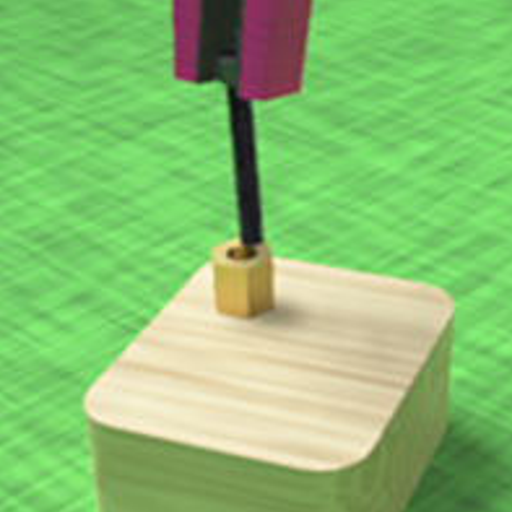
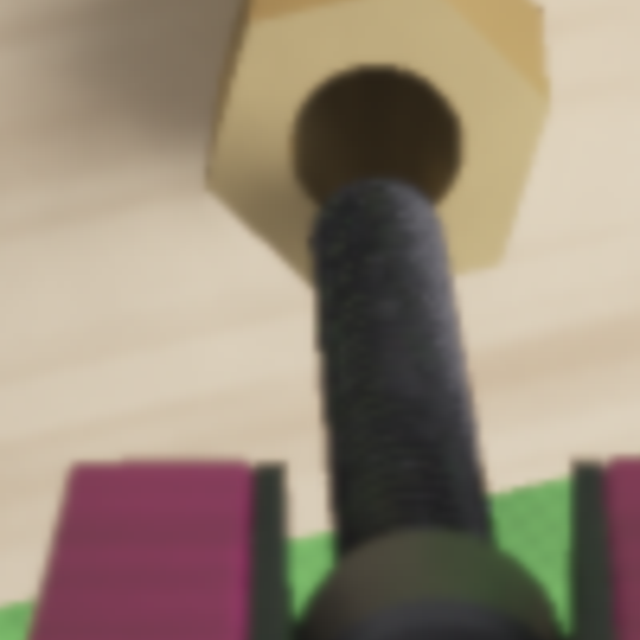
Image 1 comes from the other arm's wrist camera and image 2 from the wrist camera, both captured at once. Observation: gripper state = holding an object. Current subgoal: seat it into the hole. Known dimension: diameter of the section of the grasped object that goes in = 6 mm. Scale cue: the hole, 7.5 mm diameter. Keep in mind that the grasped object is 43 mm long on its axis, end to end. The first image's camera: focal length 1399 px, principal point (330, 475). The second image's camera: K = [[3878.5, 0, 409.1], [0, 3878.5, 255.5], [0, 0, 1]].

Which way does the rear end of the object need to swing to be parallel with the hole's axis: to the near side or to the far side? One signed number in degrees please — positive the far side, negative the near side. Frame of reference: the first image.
-2

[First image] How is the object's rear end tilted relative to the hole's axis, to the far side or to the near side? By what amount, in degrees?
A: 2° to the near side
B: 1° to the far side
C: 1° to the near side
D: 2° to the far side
D

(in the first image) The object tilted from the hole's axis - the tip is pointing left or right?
Right

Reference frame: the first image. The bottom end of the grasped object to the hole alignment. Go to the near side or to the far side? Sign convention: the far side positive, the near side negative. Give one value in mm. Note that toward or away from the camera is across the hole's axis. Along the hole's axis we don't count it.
-3.0

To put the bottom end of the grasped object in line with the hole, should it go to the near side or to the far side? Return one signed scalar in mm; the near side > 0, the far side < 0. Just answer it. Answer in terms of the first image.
3.0
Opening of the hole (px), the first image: (242, 253)
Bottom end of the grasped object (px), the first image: (252, 242)
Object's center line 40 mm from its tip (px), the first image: (237, 67)
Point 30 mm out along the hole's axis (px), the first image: (236, 126)
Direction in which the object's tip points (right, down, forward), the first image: [0.05, 0.82, 0.58]
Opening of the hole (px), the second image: (376, 146)
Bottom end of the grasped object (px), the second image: (376, 240)
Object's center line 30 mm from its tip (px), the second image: (415, 553)
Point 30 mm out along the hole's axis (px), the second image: (370, 442)
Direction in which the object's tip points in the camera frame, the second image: [-0.05, -0.37, 0.93]
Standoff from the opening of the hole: 1.2 mm
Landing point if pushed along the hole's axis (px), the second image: (376, 229)
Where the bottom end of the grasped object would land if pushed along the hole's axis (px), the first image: (252, 246)

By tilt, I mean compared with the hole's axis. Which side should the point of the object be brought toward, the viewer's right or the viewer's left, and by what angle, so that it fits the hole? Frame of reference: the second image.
The viewer's right, 3°

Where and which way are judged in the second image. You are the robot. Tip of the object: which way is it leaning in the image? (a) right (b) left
b
